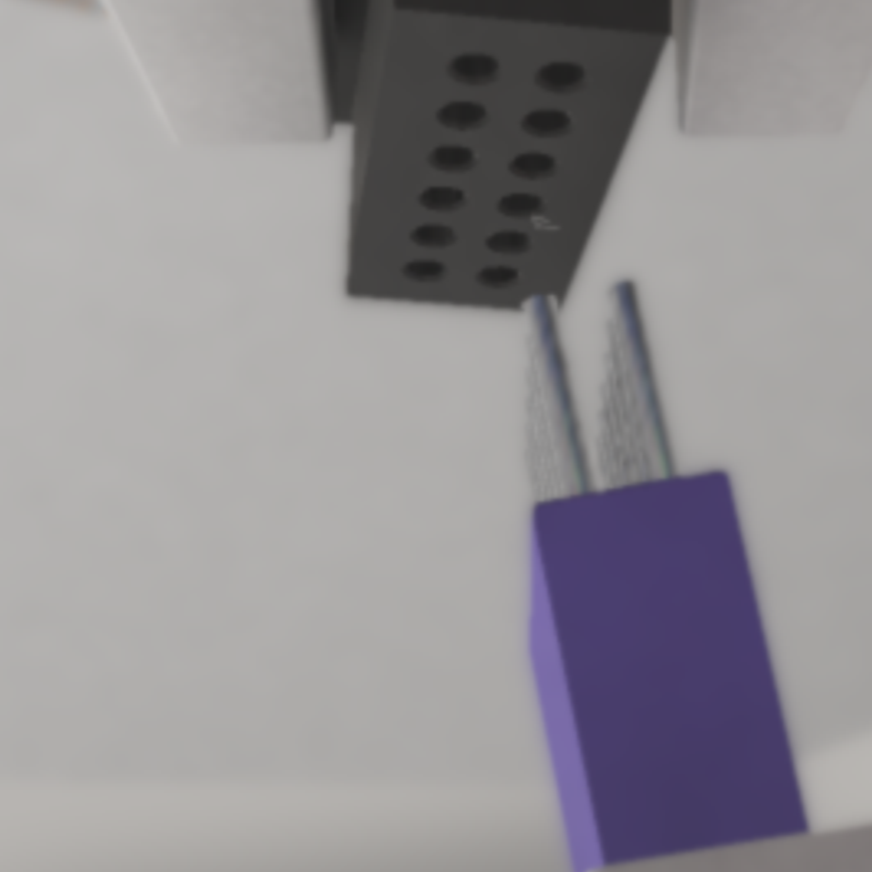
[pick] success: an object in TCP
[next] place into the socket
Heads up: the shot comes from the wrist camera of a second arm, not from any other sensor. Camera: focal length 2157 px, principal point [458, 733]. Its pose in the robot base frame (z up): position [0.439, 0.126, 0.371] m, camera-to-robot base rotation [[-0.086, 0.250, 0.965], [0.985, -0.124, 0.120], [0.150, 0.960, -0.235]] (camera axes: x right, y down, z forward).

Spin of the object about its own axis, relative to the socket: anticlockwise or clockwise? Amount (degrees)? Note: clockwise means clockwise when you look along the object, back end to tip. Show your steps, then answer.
Across its tip, its midline runs from [522, 385] to [628, 365]
Matched to the socket, that would run from [523, 382] to [627, 368]
So it's rolled about 9° anticlockwise
Answer: Anticlockwise, 9°
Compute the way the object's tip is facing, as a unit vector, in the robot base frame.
[-0.01, -0.04, -1.00]
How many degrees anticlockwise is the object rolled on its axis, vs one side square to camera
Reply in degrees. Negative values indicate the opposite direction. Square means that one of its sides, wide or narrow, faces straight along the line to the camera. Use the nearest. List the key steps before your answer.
Across its tip, its midline runs from [522, 385] to [628, 365]
Square to the camera, that would run from [522, 387] to [628, 363]
So it's rolled about 6° clockwise
Answer: -6
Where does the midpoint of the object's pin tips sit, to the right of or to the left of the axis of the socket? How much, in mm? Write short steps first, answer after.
Tip at [575, 375], socket at [488, 182]
Gap along the axis ≈ 6.2 mm
Pushed straight in, it lands at [577, 250]
Its miss has a component of 90.9 px to the right
Scale that way ≈ 22.37 px/mm
Offset = 90.9 / 22.37 = 4.1 mm
Answer: Right, 4.1 mm
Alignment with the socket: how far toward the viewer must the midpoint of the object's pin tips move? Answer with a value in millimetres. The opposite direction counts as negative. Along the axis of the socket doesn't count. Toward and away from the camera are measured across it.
6.1
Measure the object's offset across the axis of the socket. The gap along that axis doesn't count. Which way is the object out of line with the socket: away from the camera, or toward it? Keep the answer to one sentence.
It is out of line away from the camera.
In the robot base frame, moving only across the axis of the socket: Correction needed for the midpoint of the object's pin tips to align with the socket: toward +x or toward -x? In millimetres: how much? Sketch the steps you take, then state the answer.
Move to the right ≈ -4.1 mm, along [-0.11, 0.98, 0.18]
Move away from the viewer ≈ -6.1 mm, along [0.99, 0.11, 0.02]
x: -4.1 × -0.11 + -6.1 × 0.99 = -5.6 mm
Answer: -x, 5.6 mm
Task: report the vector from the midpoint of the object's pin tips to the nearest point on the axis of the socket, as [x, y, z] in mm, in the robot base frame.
[-5.6, -4.6, -0.8]
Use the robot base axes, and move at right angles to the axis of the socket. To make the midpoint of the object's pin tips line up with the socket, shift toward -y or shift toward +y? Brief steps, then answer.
Move to the right ≈ -4.1 mm, along [-0.11, 0.98, 0.18]
Move away from the viewer ≈ -6.1 mm, along [0.99, 0.11, 0.02]
y: -4.1 × 0.98 + -6.1 × 0.11 = -4.7 mm
Answer: -y
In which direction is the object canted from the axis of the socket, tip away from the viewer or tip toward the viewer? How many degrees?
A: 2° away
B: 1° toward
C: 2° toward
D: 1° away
C
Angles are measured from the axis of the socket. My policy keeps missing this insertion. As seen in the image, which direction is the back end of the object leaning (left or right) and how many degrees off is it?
Right, 12 degrees
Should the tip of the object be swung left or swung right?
It should be swung right.
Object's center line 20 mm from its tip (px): [666, 800]
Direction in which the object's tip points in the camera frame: [-0.18, -0.96, 0.22]
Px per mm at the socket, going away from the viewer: 11.5
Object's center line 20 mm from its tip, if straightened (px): [568, 805]
